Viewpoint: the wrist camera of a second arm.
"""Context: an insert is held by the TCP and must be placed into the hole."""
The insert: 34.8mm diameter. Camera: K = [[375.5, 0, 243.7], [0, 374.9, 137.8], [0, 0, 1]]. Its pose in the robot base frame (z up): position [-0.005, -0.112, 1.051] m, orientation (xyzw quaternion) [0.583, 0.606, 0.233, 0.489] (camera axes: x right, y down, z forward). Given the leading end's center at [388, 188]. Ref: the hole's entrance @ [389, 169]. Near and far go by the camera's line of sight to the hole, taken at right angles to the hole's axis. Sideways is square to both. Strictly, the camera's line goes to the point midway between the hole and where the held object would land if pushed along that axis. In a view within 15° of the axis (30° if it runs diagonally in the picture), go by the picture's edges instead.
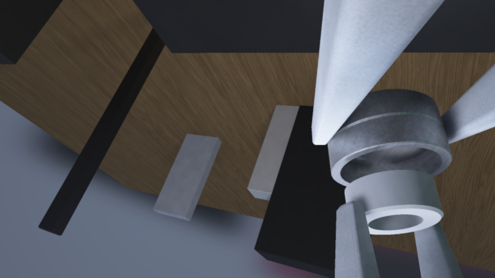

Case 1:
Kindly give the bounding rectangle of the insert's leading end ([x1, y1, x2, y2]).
[344, 169, 434, 203]
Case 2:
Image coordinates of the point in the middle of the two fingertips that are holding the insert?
[389, 212]
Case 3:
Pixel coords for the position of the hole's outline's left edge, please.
[340, 176]
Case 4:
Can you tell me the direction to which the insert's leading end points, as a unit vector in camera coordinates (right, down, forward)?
[0.00, -0.86, 0.50]
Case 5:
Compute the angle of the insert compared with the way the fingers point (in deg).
0°
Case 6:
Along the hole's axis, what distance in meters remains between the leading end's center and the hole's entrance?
0.0058 m
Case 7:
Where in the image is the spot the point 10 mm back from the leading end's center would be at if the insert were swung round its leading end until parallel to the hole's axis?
[392, 211]
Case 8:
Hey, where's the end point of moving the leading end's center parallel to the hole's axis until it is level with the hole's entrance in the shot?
[385, 175]
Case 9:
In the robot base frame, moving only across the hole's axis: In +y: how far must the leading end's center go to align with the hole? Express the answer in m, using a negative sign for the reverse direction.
0.0005
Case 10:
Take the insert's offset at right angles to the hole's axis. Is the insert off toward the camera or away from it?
away
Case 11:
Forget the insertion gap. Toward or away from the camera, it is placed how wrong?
Too far away from the camera
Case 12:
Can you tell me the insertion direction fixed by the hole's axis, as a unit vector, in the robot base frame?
[0.00, -0.32, -0.95]
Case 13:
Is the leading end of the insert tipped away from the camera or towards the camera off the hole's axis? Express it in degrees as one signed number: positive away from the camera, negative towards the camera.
1
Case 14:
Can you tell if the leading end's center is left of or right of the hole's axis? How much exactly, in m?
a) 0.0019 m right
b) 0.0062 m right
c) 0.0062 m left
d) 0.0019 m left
d
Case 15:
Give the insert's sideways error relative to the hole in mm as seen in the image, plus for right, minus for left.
-1.9 mm
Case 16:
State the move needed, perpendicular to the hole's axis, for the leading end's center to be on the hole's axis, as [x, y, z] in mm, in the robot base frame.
[-5.9, 0.5, -0.2]
